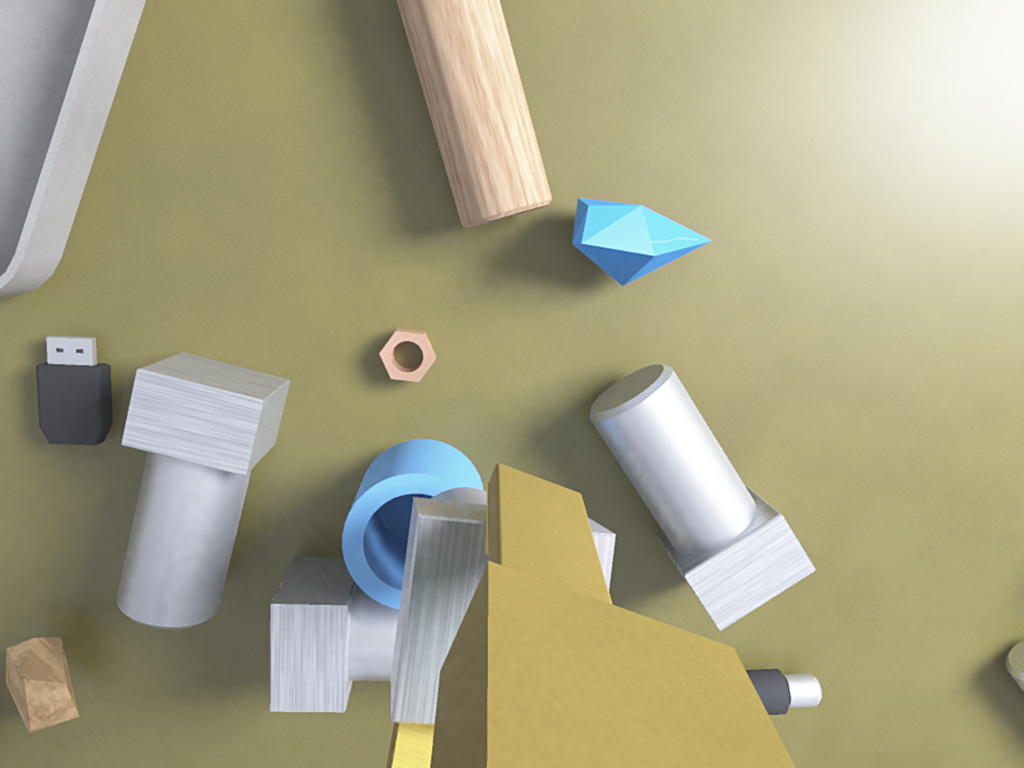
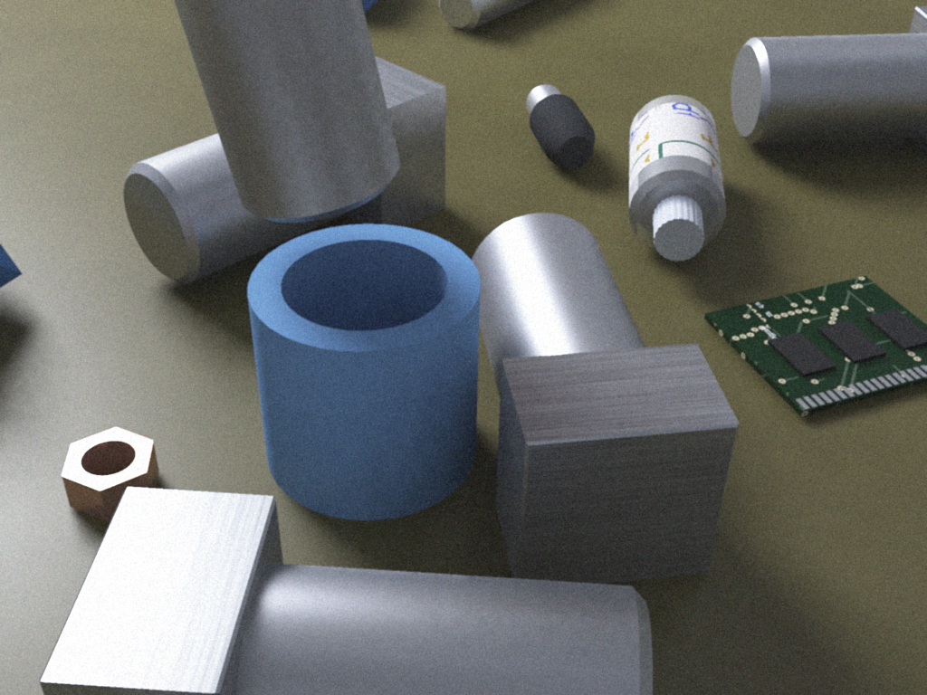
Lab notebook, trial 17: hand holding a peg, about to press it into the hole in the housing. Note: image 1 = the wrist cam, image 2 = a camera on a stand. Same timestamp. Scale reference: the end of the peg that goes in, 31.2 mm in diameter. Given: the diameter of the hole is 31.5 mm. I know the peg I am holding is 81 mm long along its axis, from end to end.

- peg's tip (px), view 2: [323, 188]
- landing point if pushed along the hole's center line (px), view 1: [462, 524]
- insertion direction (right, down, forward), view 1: [-0.07, -0.18, 0.98]
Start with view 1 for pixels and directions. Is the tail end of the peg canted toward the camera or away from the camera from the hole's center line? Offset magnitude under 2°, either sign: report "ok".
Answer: toward
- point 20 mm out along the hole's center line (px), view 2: [360, 188]
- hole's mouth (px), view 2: [364, 282]
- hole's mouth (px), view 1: [415, 543]
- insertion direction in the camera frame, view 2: [-0.01, 0.81, 0.59]
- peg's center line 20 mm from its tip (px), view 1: [470, 555]
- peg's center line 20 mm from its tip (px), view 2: [294, 89]
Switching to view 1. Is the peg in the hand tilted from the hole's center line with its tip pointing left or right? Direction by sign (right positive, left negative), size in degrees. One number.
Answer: -4.5
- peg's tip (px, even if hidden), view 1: [462, 541]
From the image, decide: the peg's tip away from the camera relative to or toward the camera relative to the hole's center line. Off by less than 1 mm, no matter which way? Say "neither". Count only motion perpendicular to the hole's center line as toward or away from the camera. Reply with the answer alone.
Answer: toward
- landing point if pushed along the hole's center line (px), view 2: [326, 247]
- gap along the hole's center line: 13.2 mm
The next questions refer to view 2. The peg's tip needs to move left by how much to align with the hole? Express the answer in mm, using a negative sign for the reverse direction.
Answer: -6.9
